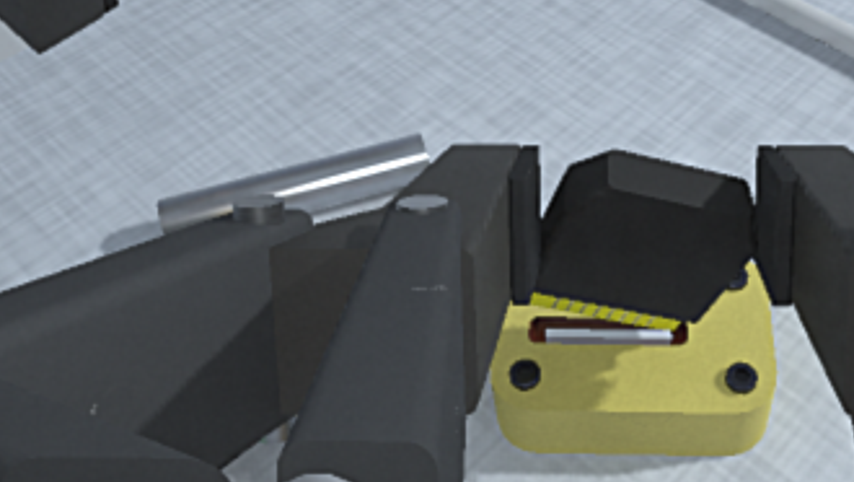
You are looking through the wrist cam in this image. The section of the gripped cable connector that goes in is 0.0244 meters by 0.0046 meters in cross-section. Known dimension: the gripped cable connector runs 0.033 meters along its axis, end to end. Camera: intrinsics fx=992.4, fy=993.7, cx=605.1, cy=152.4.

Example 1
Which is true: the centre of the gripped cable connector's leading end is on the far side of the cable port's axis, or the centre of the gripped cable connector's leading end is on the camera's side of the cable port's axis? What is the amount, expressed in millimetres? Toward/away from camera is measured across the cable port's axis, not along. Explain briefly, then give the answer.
Bottom at x=599, y=305, cable port at x=608, y=330
Gap along the axis ≈ 7.1 mm
Pushed straight in, it lands at x=600, y=331
Its miss has a component of 0.5 px towards the camera
Scale that way ≈ 5.48 px/mm
Offset = 0.5 / 5.48 = 0.1 mm
Answer: Camera's side, 0.1 mm

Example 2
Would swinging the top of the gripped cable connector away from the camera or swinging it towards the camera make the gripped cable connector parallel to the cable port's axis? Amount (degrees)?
Away, 6 degrees

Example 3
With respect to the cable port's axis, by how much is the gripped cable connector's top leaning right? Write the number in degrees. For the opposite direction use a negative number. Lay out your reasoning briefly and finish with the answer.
Bottom at x=599, y=305
30 mm back along its center line: x=673, y=194
If it were straight, that would be at x=596, y=169
The difference has a component of 76.0 px right
At about 7.83 px/mm, that's 76.0 / 7.83 = 9.7 mm
Its top leans asin(9.7 / 30) = 19° that way, so its bottom points left
Answer: 19
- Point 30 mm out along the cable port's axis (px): x=606, y=205
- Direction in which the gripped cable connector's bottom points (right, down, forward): [-0.32, 0.58, 0.75]
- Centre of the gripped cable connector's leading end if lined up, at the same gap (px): x=607, y=304
